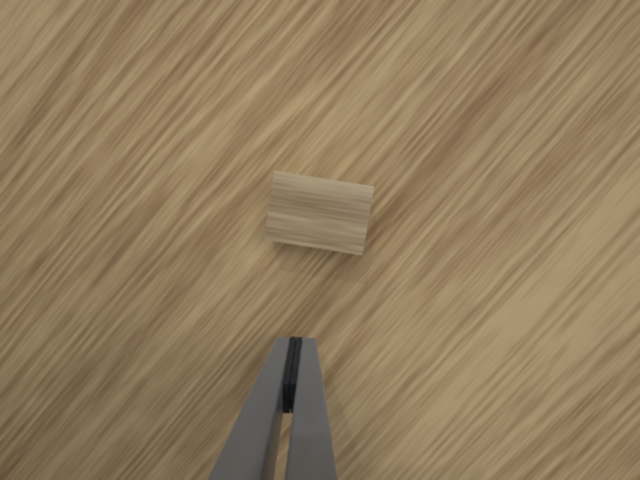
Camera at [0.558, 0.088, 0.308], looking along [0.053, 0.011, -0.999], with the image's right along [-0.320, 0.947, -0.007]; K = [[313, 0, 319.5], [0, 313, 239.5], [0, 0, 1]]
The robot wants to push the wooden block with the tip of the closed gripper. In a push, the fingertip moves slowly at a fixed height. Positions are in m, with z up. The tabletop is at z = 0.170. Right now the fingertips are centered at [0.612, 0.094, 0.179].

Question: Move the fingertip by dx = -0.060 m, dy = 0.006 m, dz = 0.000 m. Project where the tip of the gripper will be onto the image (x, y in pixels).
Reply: [357, 219]

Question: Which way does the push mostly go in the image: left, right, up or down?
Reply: up

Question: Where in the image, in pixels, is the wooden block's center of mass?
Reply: [318, 213]

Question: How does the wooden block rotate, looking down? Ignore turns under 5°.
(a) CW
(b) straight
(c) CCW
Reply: c

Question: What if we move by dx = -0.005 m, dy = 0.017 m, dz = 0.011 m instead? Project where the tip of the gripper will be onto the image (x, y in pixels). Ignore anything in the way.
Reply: [340, 362]
